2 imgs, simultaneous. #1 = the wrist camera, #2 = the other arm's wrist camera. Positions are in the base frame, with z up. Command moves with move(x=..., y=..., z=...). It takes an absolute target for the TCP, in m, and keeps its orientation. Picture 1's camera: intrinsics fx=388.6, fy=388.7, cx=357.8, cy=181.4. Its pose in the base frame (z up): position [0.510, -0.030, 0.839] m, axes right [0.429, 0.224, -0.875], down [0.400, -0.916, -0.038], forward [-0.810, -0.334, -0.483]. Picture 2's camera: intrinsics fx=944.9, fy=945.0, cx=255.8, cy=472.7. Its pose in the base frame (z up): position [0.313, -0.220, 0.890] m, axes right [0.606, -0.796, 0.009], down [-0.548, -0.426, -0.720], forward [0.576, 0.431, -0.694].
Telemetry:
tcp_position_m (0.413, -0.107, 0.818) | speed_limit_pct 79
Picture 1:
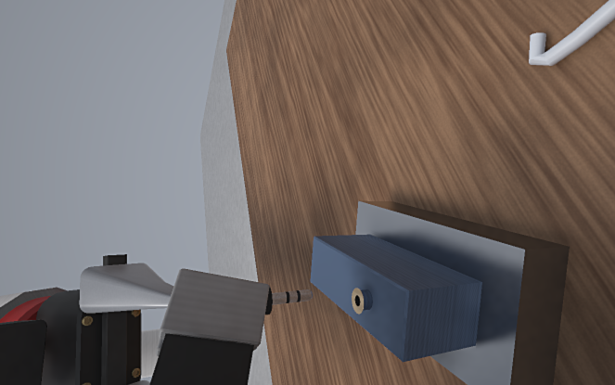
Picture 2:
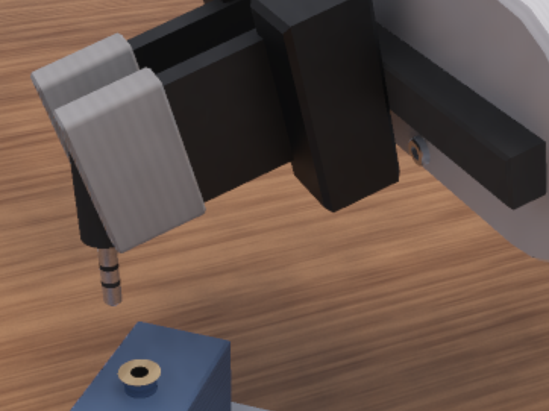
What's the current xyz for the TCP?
(0.413, -0.107, 0.818)

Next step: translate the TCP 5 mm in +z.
move(x=0.413, y=-0.107, z=0.823)

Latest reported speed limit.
79%
